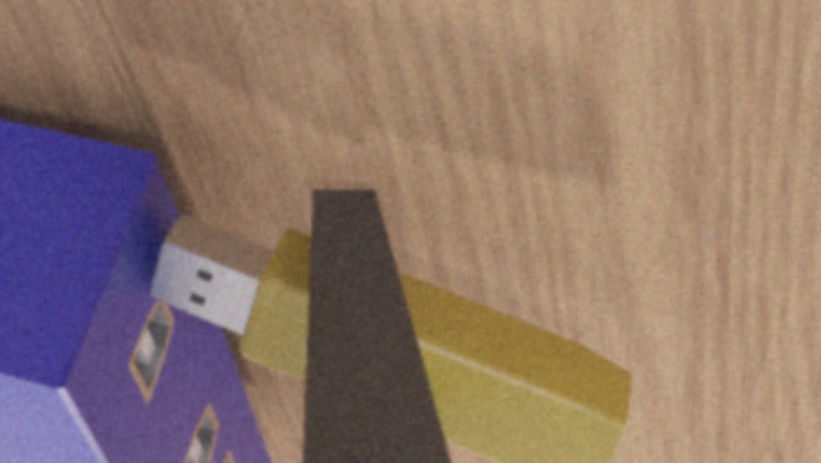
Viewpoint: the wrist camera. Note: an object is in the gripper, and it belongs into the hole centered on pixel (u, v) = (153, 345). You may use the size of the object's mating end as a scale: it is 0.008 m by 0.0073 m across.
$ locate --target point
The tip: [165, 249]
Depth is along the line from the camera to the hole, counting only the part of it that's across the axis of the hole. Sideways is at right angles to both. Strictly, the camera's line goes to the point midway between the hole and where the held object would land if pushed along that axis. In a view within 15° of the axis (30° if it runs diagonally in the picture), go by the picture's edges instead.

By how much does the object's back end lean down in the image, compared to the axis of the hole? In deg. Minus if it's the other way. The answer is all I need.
8

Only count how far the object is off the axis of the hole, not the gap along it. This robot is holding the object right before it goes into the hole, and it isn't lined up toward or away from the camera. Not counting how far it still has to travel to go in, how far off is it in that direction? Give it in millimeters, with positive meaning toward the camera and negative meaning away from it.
+7 mm

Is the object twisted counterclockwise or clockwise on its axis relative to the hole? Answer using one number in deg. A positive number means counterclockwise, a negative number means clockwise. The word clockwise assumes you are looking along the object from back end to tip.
-28

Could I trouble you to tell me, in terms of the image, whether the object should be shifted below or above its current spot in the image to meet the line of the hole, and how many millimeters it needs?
Below, 11 mm

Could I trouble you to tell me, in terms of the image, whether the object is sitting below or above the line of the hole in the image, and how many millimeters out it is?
Above, 11 mm

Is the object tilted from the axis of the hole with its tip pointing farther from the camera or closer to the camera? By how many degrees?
Closer, 12°
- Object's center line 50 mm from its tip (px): [581, 420]
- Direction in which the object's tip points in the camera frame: [-0.93, -0.33, 0.17]
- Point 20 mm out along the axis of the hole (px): [314, 386]
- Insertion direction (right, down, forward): [-0.94, -0.14, 0.31]
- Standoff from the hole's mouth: 1 mm
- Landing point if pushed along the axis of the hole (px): [157, 247]
